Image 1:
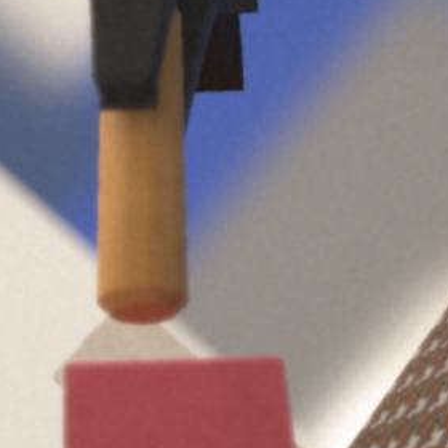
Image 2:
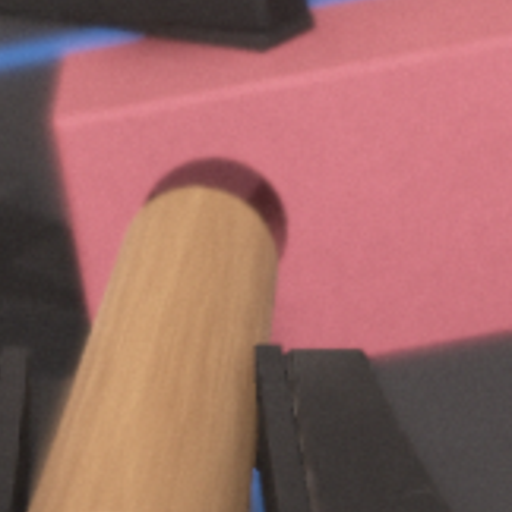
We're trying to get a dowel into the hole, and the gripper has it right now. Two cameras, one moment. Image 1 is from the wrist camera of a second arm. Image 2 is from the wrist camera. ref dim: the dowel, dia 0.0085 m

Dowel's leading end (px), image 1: (142, 314)
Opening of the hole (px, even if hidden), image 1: (160, 393)
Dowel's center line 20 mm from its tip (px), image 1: (142, 126)
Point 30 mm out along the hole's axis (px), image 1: (146, 125)
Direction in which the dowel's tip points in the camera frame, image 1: [0.02, 0.89, -0.45]
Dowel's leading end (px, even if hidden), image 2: (201, 254)
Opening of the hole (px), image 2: (213, 230)
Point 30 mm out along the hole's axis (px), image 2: (246, 470)
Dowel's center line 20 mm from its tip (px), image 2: (158, 438)
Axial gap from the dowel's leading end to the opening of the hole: 7.3 mm
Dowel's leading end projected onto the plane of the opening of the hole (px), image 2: (196, 211)
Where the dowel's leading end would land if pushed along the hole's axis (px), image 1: (146, 391)
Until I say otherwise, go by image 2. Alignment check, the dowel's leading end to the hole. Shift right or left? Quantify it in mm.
Right, 0.9 mm
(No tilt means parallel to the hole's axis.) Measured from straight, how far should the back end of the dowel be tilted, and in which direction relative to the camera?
2°, toward the camera
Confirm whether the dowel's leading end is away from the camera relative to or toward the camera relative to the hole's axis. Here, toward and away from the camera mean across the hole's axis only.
Toward
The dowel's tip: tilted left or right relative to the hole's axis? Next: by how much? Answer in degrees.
Right, 8 degrees
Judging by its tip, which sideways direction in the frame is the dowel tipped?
Right
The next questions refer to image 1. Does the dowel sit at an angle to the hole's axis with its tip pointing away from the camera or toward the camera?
Away
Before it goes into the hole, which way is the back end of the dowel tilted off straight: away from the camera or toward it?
The back end is tilted 8° toward the camera.
